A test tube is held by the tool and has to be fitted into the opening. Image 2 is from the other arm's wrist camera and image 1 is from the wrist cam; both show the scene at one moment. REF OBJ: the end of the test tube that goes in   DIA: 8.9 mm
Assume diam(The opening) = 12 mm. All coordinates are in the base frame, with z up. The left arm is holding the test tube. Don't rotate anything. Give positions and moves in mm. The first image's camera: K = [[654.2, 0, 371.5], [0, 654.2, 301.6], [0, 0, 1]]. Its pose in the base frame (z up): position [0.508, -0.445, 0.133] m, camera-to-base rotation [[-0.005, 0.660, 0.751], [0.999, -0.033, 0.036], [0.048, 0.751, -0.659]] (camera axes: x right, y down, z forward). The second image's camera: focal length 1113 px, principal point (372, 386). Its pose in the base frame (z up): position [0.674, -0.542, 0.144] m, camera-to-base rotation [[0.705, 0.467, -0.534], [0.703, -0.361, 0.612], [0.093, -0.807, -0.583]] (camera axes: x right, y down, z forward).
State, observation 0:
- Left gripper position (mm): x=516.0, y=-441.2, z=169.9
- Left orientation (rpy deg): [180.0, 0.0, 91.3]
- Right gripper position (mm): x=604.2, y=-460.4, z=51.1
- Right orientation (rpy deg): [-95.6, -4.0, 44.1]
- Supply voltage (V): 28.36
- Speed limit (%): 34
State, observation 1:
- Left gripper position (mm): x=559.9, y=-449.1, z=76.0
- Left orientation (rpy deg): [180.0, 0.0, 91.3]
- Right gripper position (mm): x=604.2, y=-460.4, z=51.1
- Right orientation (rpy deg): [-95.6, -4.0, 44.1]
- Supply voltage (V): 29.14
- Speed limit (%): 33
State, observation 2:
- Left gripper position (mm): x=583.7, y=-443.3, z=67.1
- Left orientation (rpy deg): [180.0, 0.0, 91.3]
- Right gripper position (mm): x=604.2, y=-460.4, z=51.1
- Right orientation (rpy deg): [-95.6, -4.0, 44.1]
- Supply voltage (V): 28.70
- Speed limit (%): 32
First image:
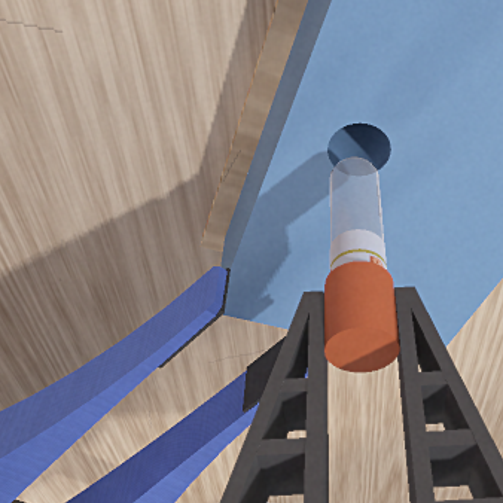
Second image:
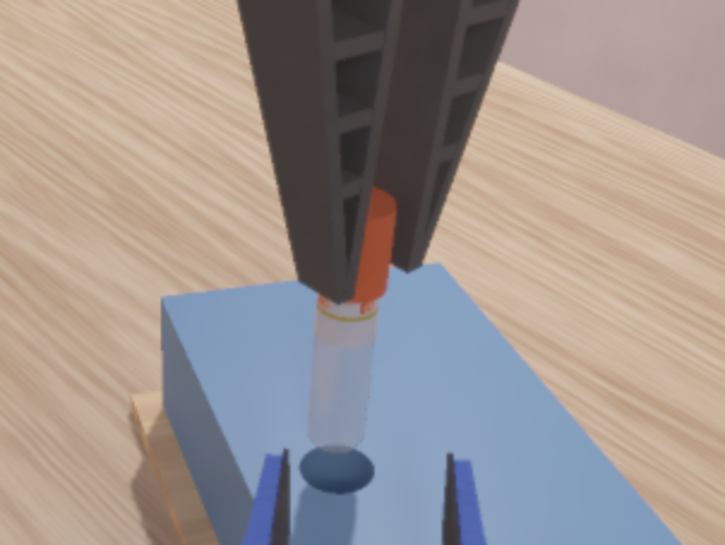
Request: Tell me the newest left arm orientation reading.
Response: [180.0, 0.0, 91.3]

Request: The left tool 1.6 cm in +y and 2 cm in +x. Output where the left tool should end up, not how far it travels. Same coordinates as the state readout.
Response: x=603.7, y=-427.3, z=67.1

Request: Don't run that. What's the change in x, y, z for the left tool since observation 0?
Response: x=67.7, y=-2.1, z=-102.8
